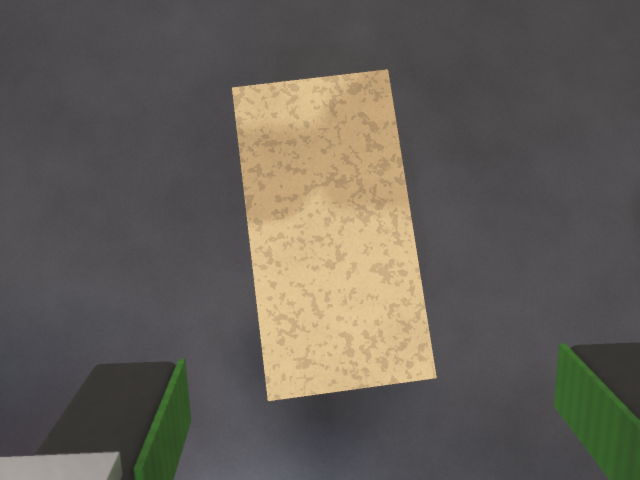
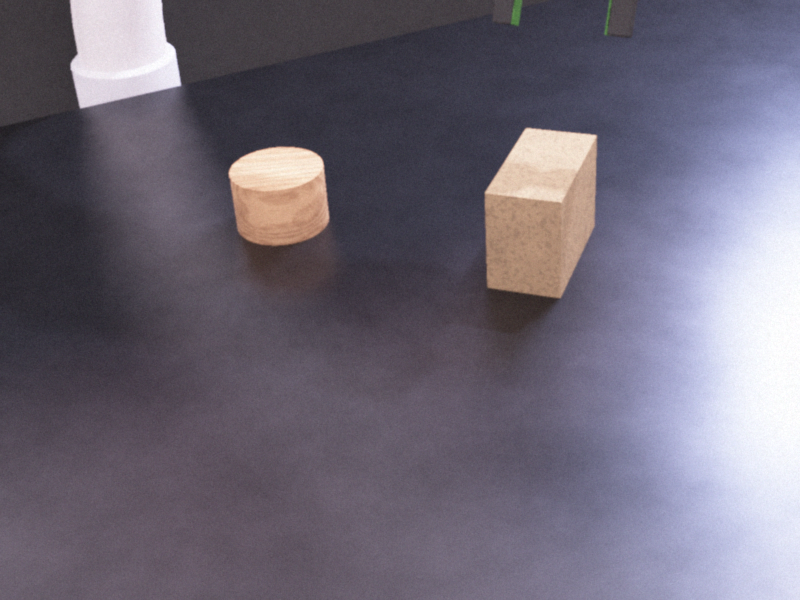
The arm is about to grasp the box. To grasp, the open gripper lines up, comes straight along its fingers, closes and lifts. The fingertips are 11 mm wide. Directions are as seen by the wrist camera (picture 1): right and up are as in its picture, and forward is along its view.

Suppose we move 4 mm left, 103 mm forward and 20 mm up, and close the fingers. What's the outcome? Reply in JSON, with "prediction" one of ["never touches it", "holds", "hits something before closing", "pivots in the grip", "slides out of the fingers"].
{"prediction": "holds"}

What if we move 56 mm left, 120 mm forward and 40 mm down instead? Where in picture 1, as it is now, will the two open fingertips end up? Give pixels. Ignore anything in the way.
(105, 418) and (269, 411)

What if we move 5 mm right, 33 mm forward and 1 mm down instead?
(244, 355) and (516, 344)

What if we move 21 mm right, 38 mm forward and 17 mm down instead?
(320, 425) and (582, 414)

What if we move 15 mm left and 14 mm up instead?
(94, 297) and (463, 284)
